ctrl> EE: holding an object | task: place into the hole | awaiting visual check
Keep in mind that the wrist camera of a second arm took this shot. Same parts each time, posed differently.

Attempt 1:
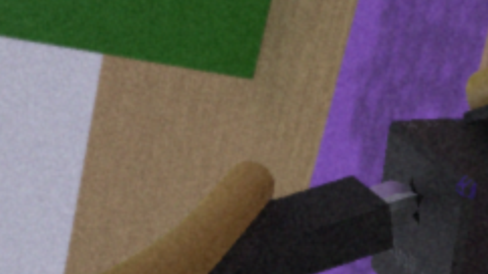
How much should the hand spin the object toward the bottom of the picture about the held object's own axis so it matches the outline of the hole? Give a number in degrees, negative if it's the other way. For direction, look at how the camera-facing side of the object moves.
0.0
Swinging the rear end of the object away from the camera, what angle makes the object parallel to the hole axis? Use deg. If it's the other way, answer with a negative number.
-1.9
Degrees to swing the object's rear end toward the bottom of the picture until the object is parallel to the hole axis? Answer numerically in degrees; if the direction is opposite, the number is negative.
-13.1
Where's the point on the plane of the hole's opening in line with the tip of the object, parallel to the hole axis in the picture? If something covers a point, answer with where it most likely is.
(415, 197)

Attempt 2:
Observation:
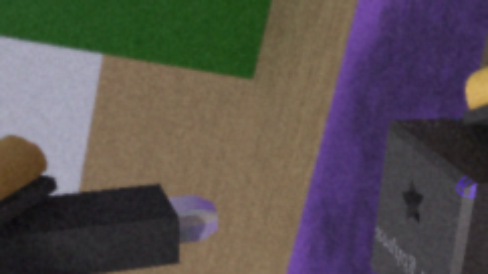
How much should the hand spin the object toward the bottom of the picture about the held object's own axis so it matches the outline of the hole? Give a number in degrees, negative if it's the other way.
0.0
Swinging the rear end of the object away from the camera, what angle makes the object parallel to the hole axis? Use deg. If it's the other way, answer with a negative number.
-1.3
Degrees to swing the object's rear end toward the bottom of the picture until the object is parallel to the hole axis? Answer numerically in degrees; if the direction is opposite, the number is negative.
-2.9
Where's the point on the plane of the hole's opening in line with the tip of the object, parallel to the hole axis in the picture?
(407, 203)

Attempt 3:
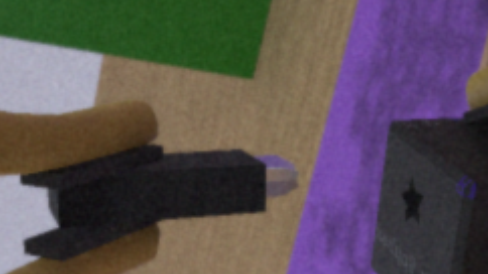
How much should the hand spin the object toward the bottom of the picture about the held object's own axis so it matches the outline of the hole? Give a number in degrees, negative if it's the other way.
9.6
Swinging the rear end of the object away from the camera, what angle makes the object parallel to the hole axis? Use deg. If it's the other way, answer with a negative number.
0.5
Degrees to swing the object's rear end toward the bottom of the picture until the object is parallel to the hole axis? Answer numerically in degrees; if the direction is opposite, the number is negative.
-0.5
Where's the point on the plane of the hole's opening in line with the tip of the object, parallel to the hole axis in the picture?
(392, 171)

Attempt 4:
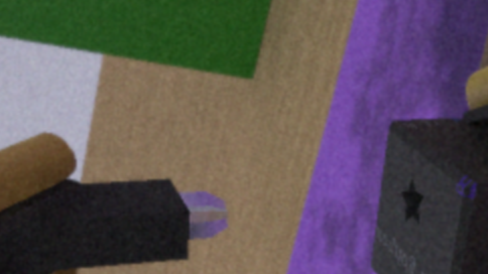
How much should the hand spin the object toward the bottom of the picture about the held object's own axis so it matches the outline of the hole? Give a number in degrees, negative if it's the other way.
0.0
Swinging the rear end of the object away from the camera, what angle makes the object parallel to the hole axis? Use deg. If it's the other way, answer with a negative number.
0.0
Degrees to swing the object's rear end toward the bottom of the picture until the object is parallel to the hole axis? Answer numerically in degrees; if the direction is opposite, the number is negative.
0.0
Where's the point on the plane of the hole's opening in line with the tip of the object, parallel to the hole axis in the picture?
(412, 202)

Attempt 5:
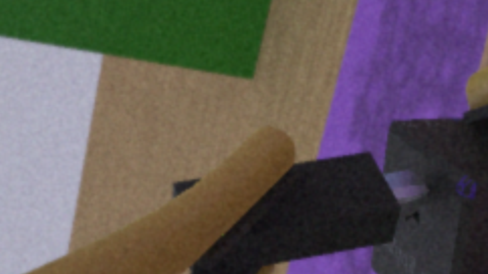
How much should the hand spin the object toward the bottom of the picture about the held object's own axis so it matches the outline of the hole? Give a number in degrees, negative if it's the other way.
-20.9
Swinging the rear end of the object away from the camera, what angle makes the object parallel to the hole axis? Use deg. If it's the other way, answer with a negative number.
-2.7
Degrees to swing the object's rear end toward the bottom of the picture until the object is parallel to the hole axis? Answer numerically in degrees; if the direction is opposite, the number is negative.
-5.6
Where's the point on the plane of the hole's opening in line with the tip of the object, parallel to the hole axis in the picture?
(425, 189)
